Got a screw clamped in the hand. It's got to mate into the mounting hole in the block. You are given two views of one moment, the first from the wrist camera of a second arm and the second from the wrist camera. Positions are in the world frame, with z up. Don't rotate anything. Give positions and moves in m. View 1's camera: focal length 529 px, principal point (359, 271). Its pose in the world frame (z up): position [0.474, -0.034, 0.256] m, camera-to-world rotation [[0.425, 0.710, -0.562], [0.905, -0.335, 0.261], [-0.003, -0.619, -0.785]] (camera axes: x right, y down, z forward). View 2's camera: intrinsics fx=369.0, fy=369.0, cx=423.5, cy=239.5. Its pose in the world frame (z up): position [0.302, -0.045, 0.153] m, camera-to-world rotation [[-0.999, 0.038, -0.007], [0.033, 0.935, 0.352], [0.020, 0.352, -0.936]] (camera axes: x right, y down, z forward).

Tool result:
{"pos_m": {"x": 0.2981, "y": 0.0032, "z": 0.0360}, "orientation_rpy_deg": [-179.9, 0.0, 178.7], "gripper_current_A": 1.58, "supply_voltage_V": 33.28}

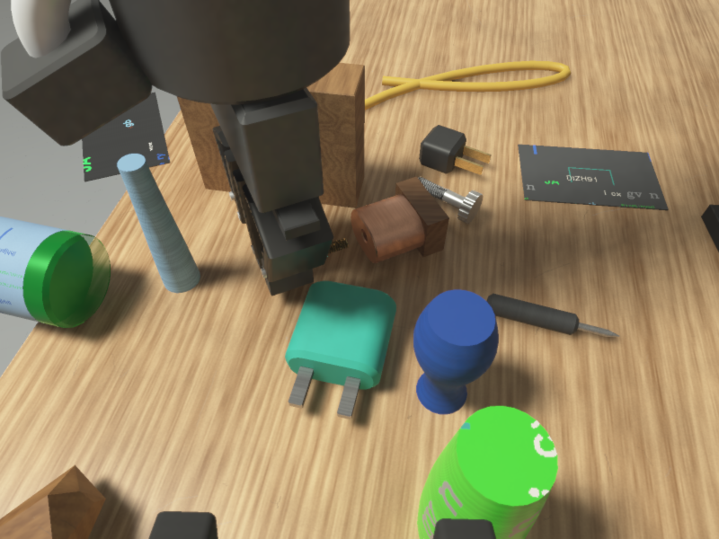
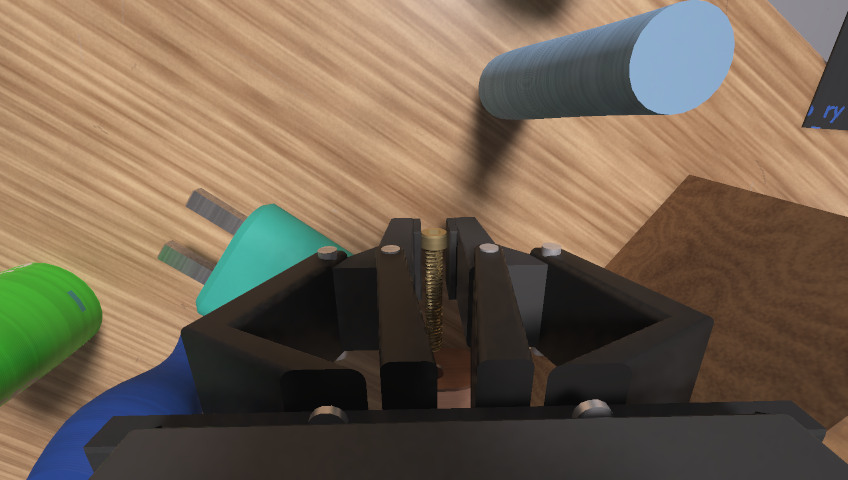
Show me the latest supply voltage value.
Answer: 33.28 V
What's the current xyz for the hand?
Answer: {"x": 0.2981, "y": 0.0032, "z": 0.0360}
